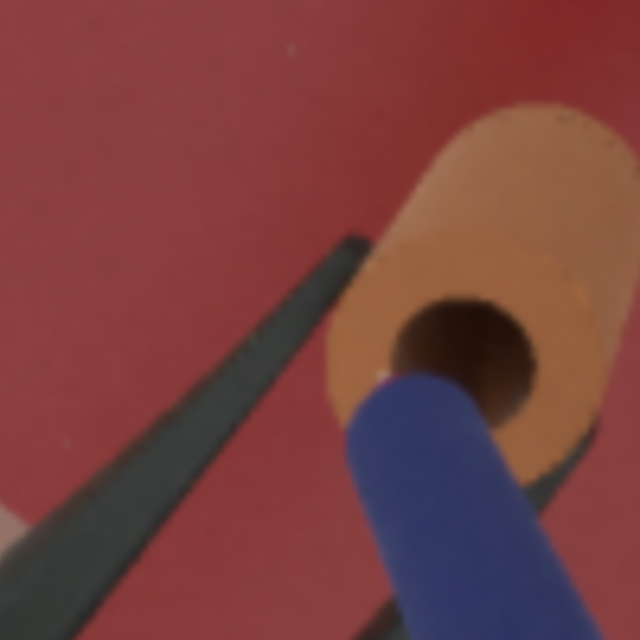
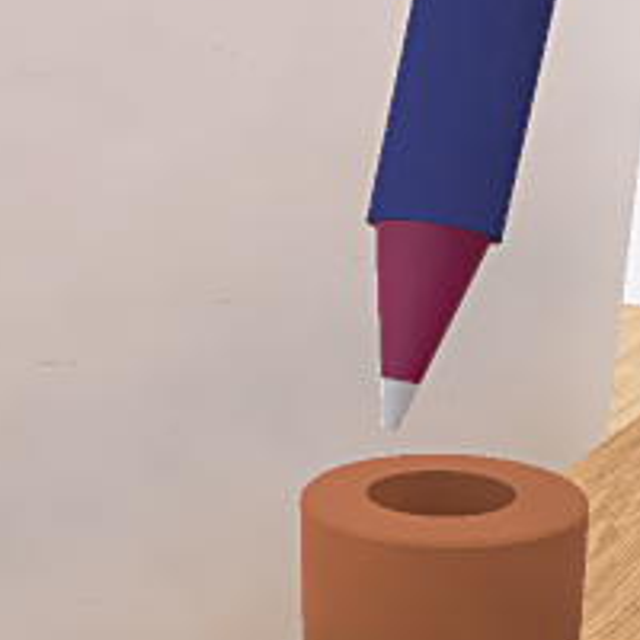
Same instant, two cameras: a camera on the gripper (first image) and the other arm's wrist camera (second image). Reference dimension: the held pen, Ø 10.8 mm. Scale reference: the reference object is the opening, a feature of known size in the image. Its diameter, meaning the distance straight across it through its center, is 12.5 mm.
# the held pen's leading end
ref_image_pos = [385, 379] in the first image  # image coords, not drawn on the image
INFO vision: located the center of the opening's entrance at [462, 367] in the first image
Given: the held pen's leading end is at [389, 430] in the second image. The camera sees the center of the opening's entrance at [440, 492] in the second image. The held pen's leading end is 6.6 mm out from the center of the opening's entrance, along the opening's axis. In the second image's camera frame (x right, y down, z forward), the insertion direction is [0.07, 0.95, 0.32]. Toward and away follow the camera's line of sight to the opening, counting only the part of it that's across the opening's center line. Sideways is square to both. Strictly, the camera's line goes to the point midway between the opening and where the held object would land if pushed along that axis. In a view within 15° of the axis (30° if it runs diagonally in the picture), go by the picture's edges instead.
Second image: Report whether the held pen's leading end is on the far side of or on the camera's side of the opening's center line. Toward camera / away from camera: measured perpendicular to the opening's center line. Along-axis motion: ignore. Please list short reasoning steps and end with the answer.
The second image: leading end at [389, 430], opening at [440, 492]
The first image: leading end at [385, 379], opening at [462, 367]
Let g be the gap along the axis, d the offset away from the second image's camera, and s the offset to the right in the second image
s ≈ -4.2 mm
In the second image it looks 5.0 mm out along the axis: 0.95 g + 0.32 d + 0.01 s = 5.0
In the first image it looks 3.4 mm out along the axis: 0.33 g - 0.84 d + 0.42 s = 3.4
Solving: g = 6.5 mm, d = -3.6 mm
Answer: Camera's side
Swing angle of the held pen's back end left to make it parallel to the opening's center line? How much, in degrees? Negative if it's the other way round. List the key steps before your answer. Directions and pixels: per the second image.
Leading end at [389, 430]
30 mm back along its center line: [470, 55]
If it were straight, that would be at [394, 38]
The difference has a component of 78.1 px right
At about 13.64 px/mm, that's 78.1 / 13.64 = 5.7 mm
Its back end leans asin(5.7 / 30) = 11° that way, so its leading end points left
Answer: 11
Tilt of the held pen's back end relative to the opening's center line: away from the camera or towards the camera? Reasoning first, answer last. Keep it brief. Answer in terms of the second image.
If it were straight, the held pen would be seen about 74° from end-on
It's seen about 88° from end-on
Its back end leans 88 - 74 = 14° away from the camera, so its leading end points towards the camera
Answer: Away
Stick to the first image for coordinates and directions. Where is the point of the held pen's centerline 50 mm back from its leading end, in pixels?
[491, 611]
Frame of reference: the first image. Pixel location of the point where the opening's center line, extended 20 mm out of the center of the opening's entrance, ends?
[424, 445]
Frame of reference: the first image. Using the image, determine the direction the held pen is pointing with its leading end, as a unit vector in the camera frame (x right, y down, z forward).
[0.03, -0.44, 0.90]
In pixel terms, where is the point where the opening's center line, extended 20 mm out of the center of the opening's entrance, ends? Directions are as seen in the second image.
[446, 256]
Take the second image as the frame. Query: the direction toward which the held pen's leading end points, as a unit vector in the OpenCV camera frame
[-0.18, 0.97, 0.13]
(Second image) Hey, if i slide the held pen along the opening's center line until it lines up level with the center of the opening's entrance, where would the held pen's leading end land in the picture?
[389, 505]
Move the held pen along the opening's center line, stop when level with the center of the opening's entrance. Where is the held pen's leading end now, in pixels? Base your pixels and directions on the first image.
[398, 355]
